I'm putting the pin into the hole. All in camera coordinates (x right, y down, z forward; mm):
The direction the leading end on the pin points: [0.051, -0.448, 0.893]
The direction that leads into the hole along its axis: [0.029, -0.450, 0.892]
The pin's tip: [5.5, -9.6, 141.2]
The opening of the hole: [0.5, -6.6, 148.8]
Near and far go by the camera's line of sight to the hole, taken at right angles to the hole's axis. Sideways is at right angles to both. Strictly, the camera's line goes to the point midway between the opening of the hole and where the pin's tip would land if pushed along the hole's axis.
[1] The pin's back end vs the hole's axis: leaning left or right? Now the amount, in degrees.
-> 1° left
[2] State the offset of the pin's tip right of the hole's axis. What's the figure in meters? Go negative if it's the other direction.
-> 0.0051
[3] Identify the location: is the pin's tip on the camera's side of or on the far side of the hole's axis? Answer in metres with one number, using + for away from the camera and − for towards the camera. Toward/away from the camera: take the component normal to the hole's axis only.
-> -0.0062
